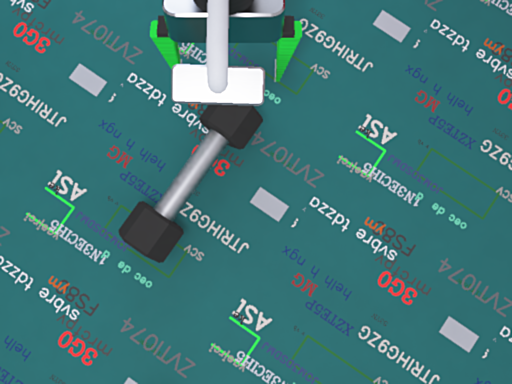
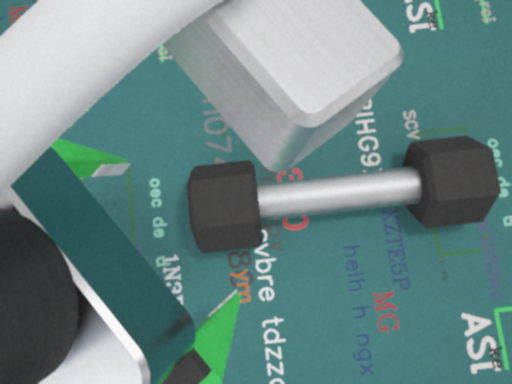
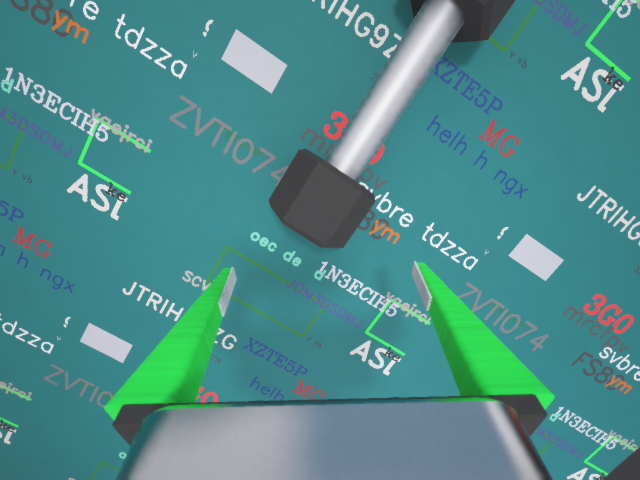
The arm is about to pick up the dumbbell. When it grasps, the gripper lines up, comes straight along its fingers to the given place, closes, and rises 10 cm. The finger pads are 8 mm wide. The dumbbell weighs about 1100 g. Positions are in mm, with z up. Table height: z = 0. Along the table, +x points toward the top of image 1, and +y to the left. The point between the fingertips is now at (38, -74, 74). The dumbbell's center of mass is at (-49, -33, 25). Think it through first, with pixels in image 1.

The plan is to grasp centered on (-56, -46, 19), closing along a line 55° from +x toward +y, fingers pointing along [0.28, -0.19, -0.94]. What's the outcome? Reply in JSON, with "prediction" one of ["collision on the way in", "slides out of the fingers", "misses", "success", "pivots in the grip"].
Open fingertips: (170, 159) and (237, 205)
Their height above the table: 19 mm
Way in: clear.
The fingers overlap it by 20 mm from their tips.
Width at the pads: 23 mm
Once gripped, the pads press on it head-on.
Weight: about 1100 g
Center of mass: (191, 175)
The pads can hold that.
Answer: {"prediction": "success"}
